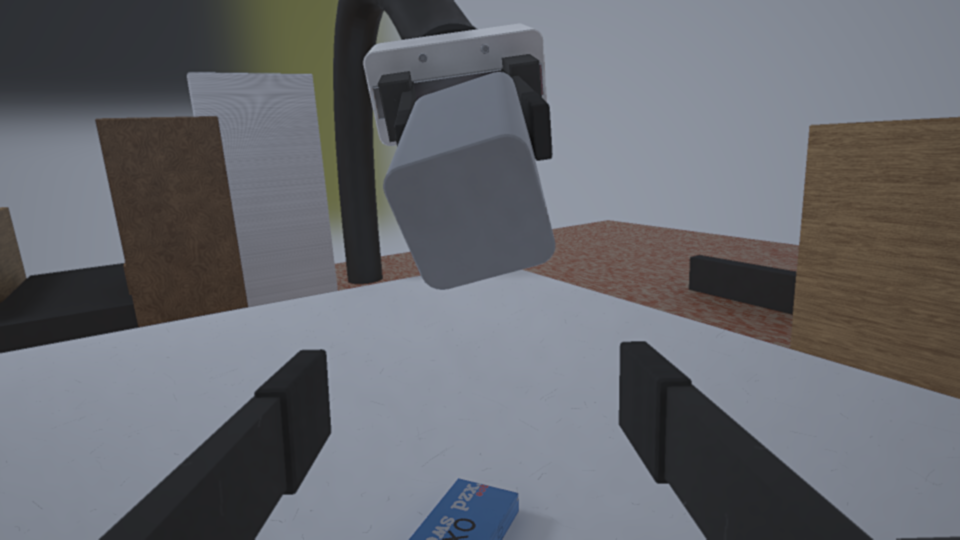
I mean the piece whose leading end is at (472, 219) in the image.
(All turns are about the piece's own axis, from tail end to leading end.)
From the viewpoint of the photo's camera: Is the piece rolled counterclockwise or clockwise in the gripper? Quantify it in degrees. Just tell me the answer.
counterclockwise, 11°

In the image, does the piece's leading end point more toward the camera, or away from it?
toward

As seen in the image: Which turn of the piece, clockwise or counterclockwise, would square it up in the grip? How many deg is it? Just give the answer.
clockwise, 11°
